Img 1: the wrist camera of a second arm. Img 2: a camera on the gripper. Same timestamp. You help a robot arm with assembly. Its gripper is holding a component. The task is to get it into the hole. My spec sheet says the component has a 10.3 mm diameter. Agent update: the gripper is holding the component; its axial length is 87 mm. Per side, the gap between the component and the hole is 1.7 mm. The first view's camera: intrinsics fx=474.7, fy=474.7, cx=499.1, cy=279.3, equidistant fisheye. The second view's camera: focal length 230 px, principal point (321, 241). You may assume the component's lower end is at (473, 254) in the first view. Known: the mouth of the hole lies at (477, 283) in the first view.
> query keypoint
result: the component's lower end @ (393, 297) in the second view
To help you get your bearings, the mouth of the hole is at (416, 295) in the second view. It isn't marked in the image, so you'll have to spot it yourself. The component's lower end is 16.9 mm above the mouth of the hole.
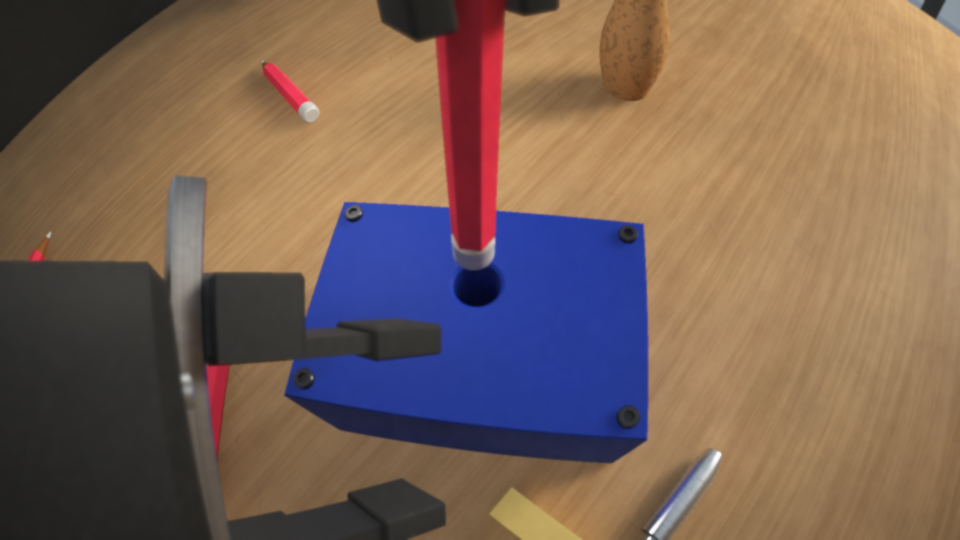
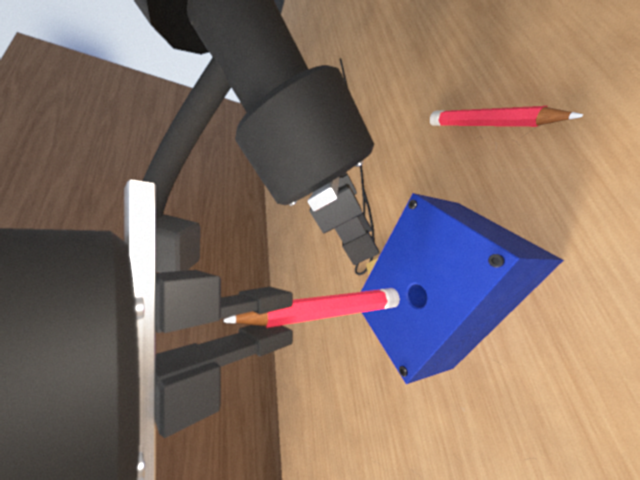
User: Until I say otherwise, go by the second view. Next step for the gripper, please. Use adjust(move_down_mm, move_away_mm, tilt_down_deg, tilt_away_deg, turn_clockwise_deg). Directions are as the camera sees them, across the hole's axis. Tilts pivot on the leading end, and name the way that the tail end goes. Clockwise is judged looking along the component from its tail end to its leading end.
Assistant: adjust(0.3, -0.9, -2, -3, 0)
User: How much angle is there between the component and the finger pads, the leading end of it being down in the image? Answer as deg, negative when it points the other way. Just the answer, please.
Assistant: 0
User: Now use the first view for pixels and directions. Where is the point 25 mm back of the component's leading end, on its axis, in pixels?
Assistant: (471, 189)
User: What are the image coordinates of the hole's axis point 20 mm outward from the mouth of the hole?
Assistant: (471, 244)
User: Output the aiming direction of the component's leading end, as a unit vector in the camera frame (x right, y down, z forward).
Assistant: [-0.03, 0.48, 0.88]
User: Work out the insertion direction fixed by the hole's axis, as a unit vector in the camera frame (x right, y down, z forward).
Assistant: [0.03, 0.49, 0.87]
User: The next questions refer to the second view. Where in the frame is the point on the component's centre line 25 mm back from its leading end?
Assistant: (356, 302)
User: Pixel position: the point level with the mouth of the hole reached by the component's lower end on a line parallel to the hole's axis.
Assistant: (414, 295)
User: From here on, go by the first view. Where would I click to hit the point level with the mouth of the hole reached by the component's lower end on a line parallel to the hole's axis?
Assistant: (478, 286)
